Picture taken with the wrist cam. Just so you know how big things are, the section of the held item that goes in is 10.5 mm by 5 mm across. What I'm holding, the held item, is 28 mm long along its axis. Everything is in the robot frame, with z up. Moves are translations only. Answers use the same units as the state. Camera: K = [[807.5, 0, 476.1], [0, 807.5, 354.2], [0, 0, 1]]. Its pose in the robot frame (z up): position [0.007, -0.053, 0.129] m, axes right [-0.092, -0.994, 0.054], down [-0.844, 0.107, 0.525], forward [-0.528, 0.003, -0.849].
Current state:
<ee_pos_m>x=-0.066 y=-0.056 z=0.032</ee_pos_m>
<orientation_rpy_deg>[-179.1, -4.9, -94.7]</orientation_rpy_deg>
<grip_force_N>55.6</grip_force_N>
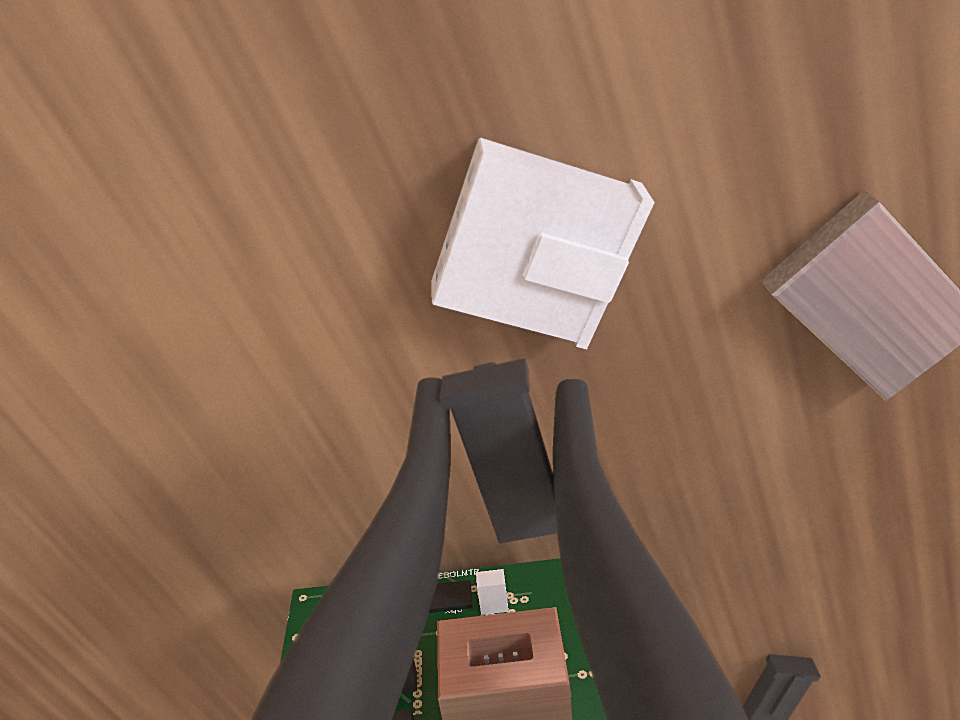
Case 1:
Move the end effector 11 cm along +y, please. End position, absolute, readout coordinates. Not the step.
x=-0.066 y=0.054 z=0.032
